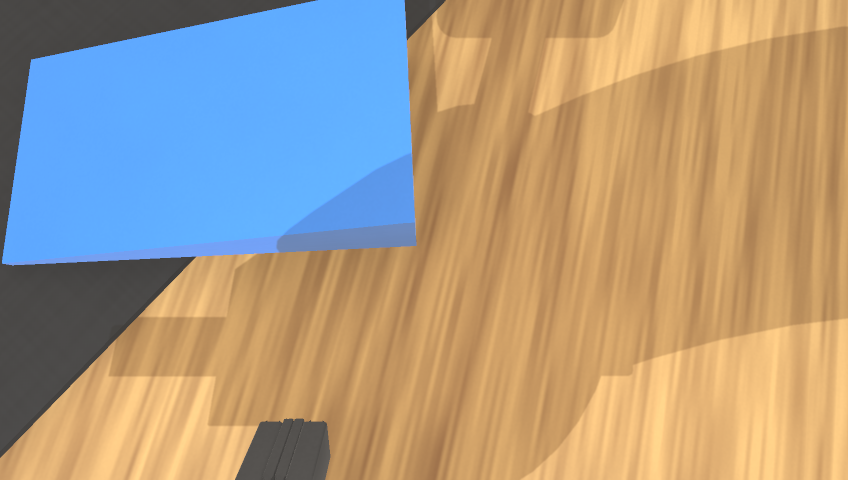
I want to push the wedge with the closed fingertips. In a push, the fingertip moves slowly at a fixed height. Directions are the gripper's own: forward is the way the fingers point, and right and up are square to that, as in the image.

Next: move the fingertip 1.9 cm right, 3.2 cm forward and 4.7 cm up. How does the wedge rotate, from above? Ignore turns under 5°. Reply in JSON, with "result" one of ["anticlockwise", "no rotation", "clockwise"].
{"result": "anticlockwise"}

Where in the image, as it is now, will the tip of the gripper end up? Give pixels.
(387, 185)

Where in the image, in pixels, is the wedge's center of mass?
(259, 136)

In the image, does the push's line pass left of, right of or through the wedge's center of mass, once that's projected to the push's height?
Right of it

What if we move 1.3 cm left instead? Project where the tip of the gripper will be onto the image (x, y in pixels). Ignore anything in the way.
(236, 436)

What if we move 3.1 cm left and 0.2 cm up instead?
(152, 428)
